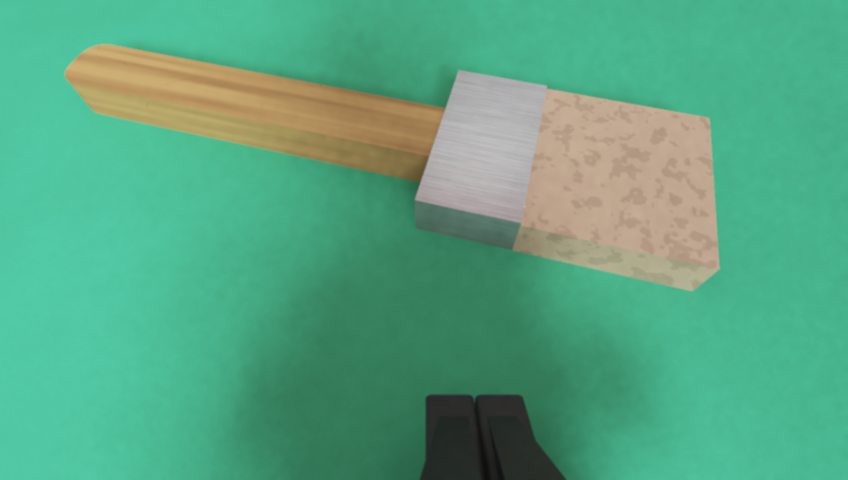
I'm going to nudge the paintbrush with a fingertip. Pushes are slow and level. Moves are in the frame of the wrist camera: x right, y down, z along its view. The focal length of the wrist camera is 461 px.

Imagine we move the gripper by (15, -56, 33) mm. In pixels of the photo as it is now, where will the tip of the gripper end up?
(514, 158)

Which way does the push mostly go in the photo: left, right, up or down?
up

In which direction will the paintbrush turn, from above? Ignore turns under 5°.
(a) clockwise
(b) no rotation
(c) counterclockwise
c

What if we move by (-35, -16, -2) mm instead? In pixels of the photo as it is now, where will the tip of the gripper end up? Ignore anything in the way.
(297, 333)

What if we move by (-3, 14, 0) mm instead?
(460, 475)
